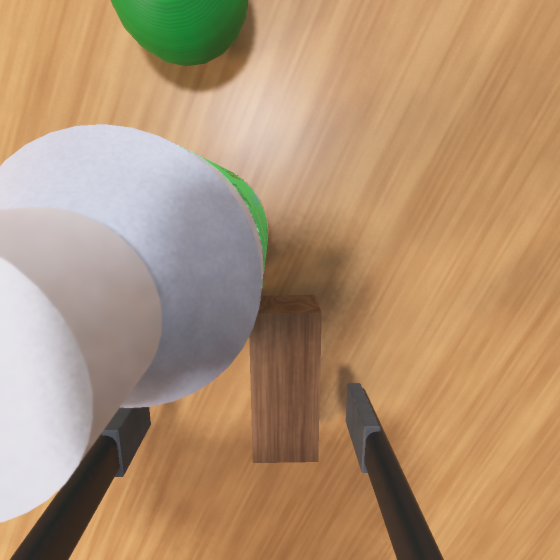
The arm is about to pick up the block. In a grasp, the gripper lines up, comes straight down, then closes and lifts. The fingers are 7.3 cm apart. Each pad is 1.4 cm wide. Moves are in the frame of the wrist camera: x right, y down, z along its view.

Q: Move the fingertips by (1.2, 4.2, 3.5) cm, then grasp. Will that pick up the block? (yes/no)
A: no

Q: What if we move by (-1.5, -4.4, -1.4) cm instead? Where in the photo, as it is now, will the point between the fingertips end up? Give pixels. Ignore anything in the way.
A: (200, 287)

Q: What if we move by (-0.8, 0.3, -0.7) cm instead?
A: (222, 419)
